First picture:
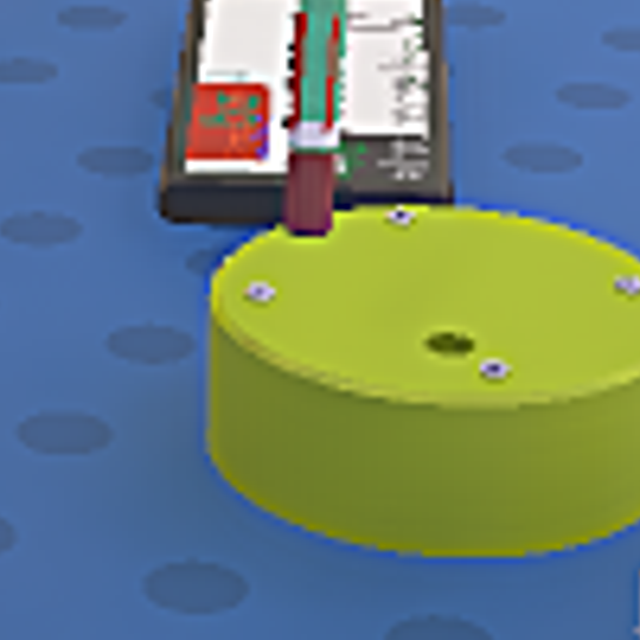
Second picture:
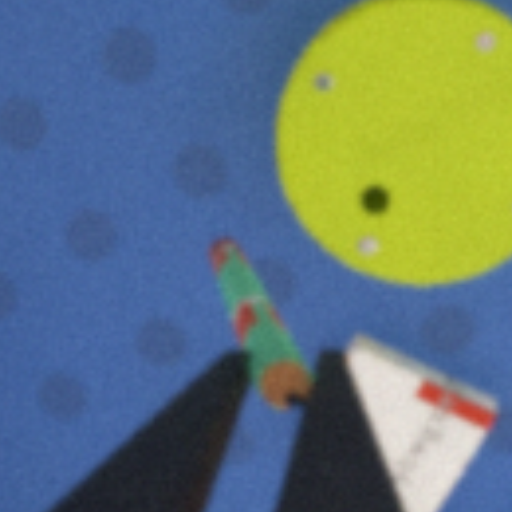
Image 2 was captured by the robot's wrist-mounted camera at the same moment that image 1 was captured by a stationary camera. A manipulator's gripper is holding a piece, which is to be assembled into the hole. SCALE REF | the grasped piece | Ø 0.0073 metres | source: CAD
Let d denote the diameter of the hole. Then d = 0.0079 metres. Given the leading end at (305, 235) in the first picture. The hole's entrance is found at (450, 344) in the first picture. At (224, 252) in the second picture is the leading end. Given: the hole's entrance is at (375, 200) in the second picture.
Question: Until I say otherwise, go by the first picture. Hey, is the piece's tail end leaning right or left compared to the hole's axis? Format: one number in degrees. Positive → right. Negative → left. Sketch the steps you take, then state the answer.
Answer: Leading end at (305, 235)
30 mm back along its center line: (320, 30)
If it were straight, that would be at (311, 41)
The difference has a component of 7.4 px right
At about 6.94 px/mm, that's 7.4 / 6.94 = 1.1 mm
Its tail end leans asin(1.1 / 30) = 2° that way, so its leading end points left
So: 2

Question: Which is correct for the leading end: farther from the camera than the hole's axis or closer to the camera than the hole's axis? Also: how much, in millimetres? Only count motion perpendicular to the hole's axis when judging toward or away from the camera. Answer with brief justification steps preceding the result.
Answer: The first picture: leading end at (305, 235), hole at (450, 344)
The second picture: leading end at (224, 252), hole at (375, 200)
Let g be the gap along the axis, d the offset away from the first picture's camera, and s the offset to the right in the first picture
s ≈ -22.2 mm
In the first picture it looks 14.3 mm out along the axis: 0.91 g + 0.42 d + 0.01 s = 14.3
In the second picture it looks 13.0 mm out along the axis: 0.27 g - 0.72 d + 0.64 s = 13.0
Solving: g = 28.5 mm, d = -27.1 mm
So: 27.1 mm closer

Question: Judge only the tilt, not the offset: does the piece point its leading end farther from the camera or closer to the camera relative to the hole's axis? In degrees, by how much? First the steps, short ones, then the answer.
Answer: If it were straight, the piece would be seen about 67° from end-on
It's seen about 82° from end-on
Its tail end leans 82 - 67 = 15° farther from the camera, so its leading end points closer to the camera
So: 15° closer

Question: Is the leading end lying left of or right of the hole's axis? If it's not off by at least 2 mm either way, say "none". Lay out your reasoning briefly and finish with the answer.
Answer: Leading end at (305, 235), hole at (450, 344)
Gap along the axis ≈ 28.4 mm
Pushed straight in, it lands at (300, 412)
Its miss has a component of 147.2 px left
Scale that way ≈ 6.64 px/mm
Offset = 147.2 / 6.64 = 22.2 mm
So: left
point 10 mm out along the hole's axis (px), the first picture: (452, 285)
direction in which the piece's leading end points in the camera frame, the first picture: [-0.07, 1.00, 0.00]
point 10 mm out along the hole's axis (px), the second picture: (375, 211)
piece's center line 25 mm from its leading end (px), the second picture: (232, 269)
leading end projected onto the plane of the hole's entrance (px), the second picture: (240, 217)

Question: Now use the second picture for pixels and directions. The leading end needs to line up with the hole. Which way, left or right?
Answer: right
